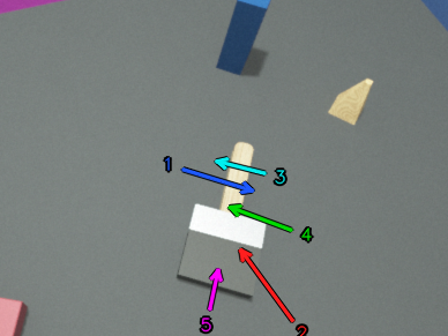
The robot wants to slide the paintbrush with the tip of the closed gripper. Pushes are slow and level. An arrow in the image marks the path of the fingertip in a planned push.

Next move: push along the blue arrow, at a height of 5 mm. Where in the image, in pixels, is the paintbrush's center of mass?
(226, 227)

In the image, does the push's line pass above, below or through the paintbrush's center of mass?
Above it

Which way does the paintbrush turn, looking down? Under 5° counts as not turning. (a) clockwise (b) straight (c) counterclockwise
a
